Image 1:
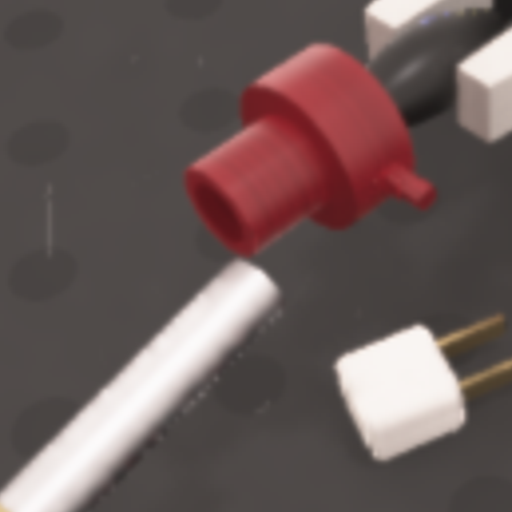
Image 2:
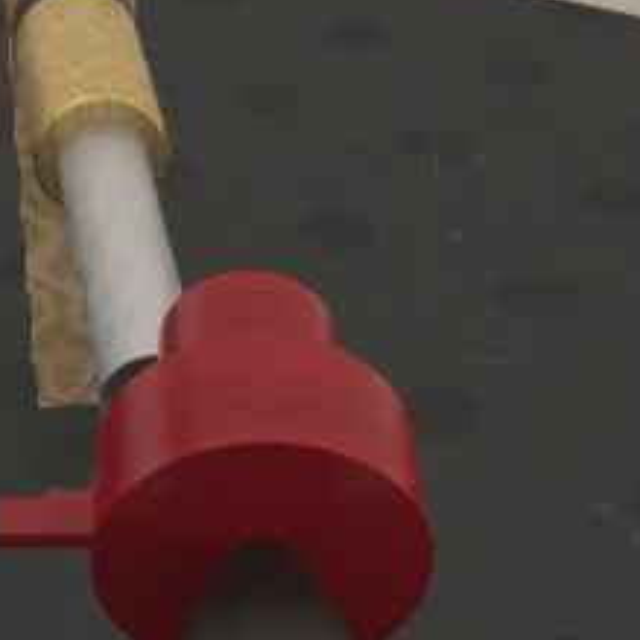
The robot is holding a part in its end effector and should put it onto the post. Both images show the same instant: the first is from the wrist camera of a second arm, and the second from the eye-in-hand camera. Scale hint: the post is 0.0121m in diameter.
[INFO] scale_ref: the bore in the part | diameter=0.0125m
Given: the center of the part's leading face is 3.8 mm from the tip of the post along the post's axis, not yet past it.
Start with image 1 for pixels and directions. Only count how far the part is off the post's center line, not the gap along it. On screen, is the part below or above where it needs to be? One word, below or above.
above
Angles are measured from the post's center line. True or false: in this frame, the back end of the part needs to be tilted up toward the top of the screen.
True
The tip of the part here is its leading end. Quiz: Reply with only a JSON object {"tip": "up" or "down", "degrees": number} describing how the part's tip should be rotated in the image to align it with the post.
{"tip": "down", "degrees": 8.5}
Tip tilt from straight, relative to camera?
1.6° away from the camera.
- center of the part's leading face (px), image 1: (218, 213)
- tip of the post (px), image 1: (257, 286)
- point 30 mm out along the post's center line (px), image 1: (363, 177)
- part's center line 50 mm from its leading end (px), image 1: (423, 72)
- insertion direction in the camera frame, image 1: [-0.55, 0.68, -0.48]
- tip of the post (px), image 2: (153, 399)
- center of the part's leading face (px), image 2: (246, 340)
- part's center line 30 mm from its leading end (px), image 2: (260, 549)
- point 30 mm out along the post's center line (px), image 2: (195, 590)
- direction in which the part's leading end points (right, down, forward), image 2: [0.02, -0.61, 0.80]
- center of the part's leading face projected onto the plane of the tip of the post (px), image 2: (240, 319)
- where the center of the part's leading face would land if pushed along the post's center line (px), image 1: (203, 228)
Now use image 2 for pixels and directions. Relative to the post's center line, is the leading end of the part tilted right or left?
right
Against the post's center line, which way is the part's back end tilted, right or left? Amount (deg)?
left, 8.4°
